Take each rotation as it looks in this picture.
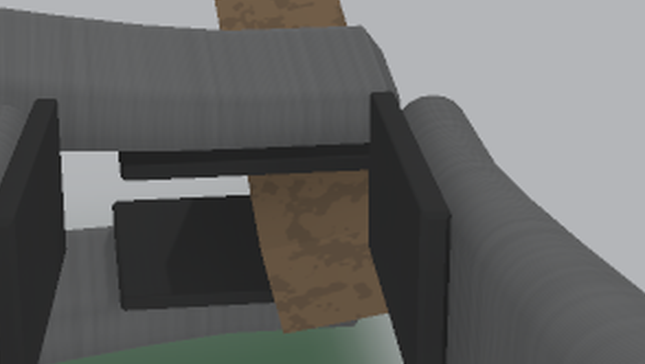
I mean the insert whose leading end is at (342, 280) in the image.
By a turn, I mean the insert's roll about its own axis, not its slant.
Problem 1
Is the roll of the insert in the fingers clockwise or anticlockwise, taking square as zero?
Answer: anticlockwise
